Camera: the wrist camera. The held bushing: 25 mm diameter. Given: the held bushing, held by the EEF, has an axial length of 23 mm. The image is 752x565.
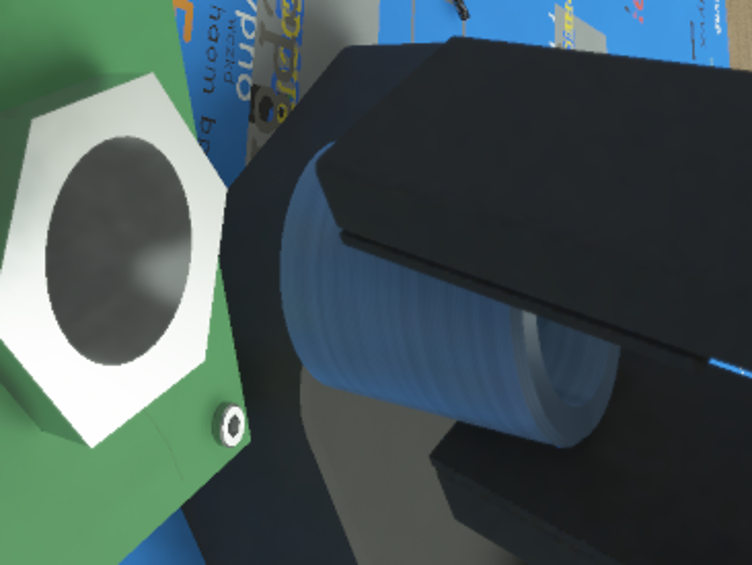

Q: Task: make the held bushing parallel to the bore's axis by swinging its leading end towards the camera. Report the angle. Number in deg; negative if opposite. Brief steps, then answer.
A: Leading end at [348, 260]
10 mm back along its center line: [439, 274]
If it were straight, that would be at [440, 272]
The difference has a component of 0.9 px towards the camera
At about 4.62 px/mm, that's 0.9 / 4.62 = 0.2 mm
Its tail end leans asin(0.2 / 10) = 1° that way, so its leading end points away from the camera
Final answer: 1
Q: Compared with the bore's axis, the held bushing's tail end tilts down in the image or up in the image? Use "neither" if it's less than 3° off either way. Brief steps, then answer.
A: Leading end at [348, 260]
10 mm back along its center line: [439, 274]
If it were straight, that would be at [440, 272]
The difference has a component of 2.1 px down in the image
At about 10.74 px/mm, that's 2.1 / 10.74 = 0.2 mm
Its tail end leans asin(0.2 / 10) = 1° that way, so its leading end points up in the image
Final answer: neither
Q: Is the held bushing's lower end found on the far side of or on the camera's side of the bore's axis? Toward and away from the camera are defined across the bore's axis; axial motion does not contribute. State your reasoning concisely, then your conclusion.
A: Leading end at [348, 260], bore at [124, 247]
Gap along the axis ≈ 29.8 mm
Pushed straight in, it lands at [134, 232]
Its miss has a component of 8.8 px away from the camera
Scale that way ≈ 5.28 px/mm
Offset = 8.8 / 5.28 = 1.7 mm
Final answer: far side
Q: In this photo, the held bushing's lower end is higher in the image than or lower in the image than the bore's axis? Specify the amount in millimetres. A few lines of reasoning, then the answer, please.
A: Leading end at [348, 260], bore at [124, 247]
Gap along the axis ≈ 29.8 mm
Pushed straight in, it lands at [134, 232]
Its miss has a component of 16.7 px up in the image
Scale that way ≈ 8.4 px/mm
Offset = 16.7 / 8.4 = 2.0 mm
Final answer: 2.0 mm higher
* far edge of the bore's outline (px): [191, 256]
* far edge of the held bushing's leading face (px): [406, 269]
